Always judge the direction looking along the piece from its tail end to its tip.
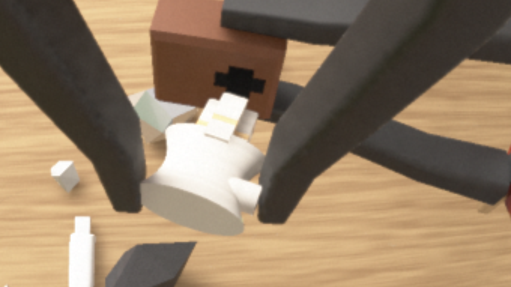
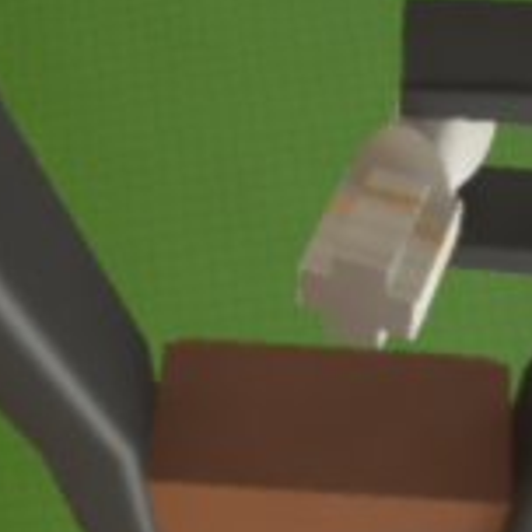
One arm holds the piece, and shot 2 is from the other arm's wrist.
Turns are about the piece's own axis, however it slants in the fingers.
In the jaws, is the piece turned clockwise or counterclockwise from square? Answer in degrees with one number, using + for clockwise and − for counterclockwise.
3
